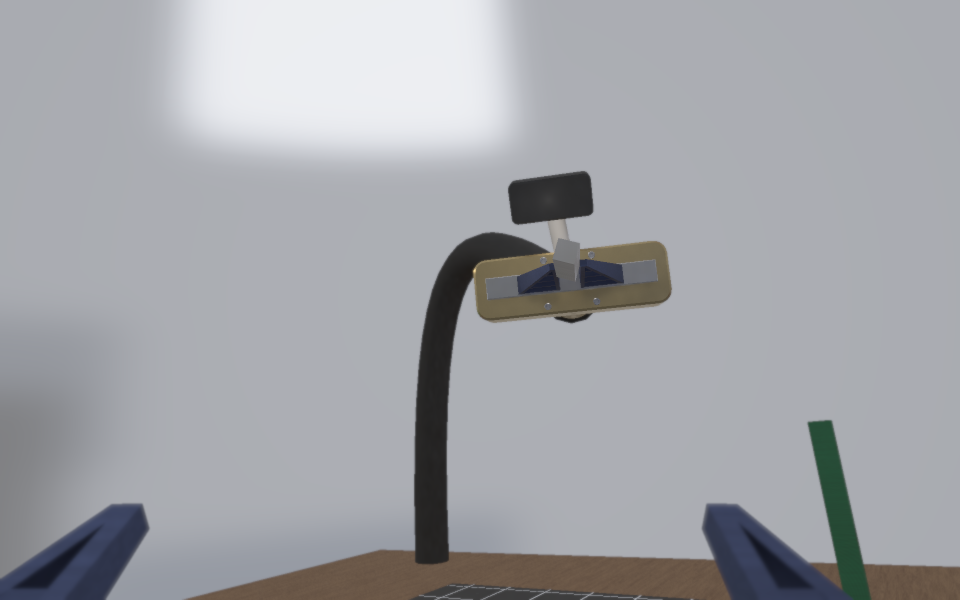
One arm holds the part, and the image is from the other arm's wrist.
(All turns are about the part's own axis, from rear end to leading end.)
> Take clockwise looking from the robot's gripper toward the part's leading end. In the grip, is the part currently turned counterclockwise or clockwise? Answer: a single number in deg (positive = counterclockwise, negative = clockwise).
21

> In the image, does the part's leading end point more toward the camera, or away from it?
toward

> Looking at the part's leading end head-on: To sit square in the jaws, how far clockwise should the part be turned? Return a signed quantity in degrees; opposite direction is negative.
-21

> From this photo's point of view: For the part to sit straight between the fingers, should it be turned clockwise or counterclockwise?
counterclockwise
